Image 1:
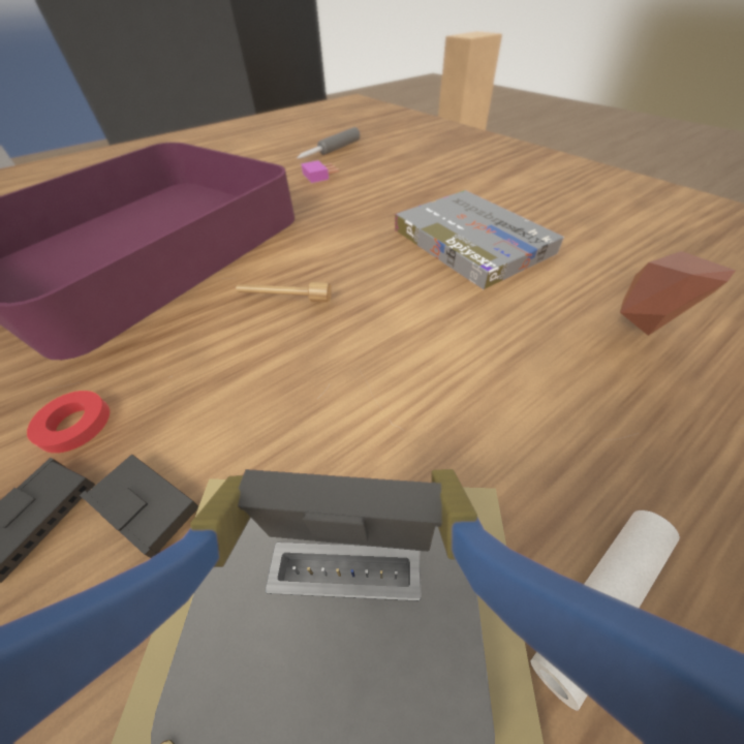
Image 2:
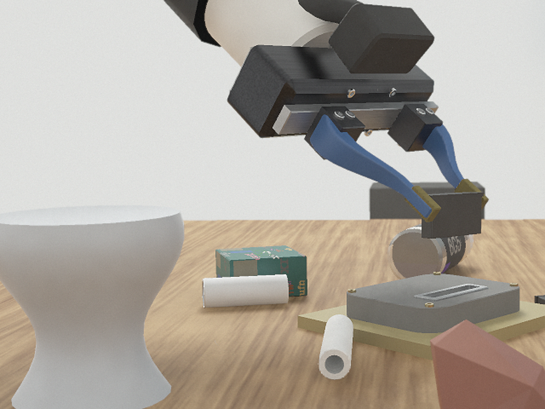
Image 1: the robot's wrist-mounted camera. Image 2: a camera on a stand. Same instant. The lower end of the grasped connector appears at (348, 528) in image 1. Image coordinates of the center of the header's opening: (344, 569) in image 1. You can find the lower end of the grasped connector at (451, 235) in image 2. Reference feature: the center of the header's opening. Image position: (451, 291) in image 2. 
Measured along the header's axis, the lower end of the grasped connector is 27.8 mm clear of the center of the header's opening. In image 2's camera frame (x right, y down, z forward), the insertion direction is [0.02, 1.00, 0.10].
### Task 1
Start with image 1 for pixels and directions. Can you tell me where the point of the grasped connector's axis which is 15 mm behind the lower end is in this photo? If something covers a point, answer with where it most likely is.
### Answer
(340, 504)
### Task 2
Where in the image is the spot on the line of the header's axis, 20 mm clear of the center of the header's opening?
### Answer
(336, 549)
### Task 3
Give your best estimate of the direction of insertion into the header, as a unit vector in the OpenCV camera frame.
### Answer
[0.03, 0.66, 0.75]
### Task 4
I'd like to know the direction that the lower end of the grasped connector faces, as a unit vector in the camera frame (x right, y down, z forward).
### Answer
[0.05, 0.65, 0.75]
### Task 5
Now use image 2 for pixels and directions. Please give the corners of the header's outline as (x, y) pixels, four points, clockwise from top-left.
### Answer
(421, 295), (468, 284), (480, 286), (433, 297)
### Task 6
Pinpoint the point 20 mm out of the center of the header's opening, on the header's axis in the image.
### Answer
(451, 250)
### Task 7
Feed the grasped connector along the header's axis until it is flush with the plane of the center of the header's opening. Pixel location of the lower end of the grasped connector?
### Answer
(451, 292)
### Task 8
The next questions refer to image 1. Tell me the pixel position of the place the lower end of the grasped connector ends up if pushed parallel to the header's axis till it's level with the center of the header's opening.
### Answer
(356, 559)
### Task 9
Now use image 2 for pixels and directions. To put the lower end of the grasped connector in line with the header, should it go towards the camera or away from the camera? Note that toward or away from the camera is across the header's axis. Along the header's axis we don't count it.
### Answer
away
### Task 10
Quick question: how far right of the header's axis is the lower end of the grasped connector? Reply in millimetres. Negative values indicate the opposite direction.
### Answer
0.0
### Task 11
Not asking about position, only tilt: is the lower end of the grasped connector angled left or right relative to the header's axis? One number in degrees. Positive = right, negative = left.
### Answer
-1
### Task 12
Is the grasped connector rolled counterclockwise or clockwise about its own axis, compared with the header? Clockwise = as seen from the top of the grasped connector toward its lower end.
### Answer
clockwise
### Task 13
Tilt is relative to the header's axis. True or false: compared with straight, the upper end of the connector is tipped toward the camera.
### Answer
False
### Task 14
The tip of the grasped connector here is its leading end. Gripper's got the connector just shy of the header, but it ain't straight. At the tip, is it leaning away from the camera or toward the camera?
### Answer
Toward
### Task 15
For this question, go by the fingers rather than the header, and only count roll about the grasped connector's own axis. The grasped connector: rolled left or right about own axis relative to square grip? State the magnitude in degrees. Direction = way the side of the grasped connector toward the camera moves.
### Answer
7° left
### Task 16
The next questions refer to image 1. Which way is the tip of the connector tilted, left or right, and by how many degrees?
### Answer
Right, 2 degrees
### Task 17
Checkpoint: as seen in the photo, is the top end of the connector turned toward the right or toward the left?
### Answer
left
